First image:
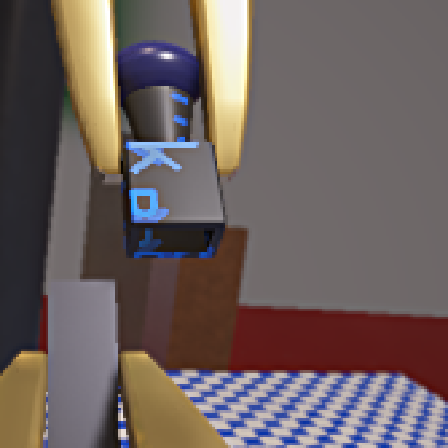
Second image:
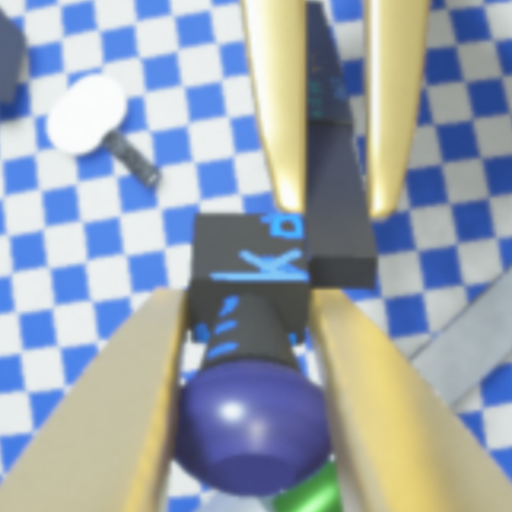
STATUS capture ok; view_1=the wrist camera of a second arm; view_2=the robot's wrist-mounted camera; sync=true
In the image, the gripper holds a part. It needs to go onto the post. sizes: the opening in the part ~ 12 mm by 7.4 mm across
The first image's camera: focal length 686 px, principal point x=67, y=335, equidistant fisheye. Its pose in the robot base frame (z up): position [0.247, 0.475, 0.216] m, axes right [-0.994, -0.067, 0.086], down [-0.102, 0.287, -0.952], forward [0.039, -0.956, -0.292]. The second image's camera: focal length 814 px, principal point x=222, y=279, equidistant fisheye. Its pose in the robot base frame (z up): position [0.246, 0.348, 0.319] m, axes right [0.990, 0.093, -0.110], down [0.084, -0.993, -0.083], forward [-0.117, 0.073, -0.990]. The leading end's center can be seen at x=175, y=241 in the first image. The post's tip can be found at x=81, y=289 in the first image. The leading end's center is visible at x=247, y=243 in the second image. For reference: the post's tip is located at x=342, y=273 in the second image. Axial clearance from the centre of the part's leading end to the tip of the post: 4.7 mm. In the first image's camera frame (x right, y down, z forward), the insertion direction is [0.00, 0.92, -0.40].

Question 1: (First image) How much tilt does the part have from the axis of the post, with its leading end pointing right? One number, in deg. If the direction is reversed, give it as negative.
1
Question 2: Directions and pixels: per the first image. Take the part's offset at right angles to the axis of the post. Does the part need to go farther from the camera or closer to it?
Farther from the camera, by 6.8 mm.
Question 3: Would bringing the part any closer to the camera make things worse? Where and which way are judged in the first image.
Yes
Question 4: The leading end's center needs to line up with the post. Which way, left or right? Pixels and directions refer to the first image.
Left
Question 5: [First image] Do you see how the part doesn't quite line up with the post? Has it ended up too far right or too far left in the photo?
It's ended up too far right.
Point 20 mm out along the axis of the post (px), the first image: x=80, y=194
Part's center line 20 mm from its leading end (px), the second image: x=248, y=329
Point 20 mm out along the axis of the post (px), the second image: x=354, y=355
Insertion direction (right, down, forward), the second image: [0.04, -0.59, 0.81]
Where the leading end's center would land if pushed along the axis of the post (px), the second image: x=247, y=226
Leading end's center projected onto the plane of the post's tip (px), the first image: x=177, y=265
